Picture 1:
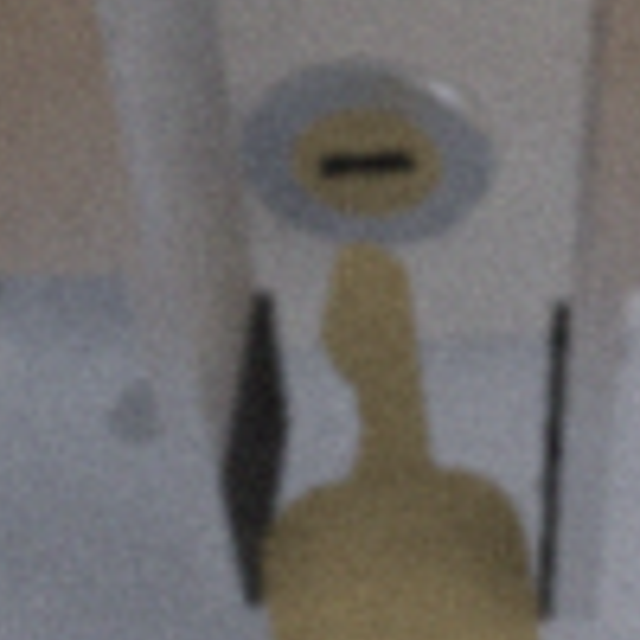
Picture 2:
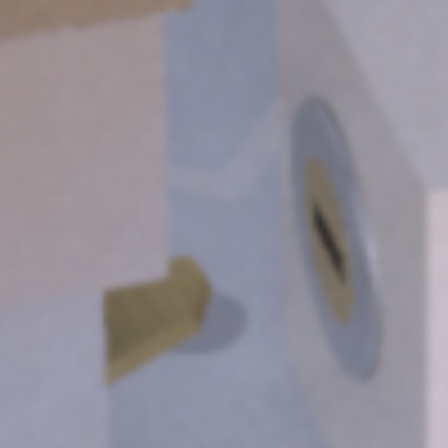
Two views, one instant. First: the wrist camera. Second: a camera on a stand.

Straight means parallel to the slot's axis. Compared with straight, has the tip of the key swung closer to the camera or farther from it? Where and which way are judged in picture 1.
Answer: closer
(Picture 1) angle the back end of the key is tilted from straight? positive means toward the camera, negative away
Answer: -14°
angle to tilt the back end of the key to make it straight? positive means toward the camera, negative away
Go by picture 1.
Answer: +14°
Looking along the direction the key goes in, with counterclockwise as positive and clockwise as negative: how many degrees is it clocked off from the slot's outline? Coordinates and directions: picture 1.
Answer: -7°
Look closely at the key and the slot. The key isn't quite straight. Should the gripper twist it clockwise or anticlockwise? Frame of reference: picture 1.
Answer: anticlockwise
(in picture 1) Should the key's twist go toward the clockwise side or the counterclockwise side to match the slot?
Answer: counterclockwise
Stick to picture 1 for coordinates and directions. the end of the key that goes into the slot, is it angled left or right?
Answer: left
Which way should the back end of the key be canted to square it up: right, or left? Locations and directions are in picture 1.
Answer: It should be canted left.
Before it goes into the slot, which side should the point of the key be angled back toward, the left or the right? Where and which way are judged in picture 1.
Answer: It should be angled back toward the right.
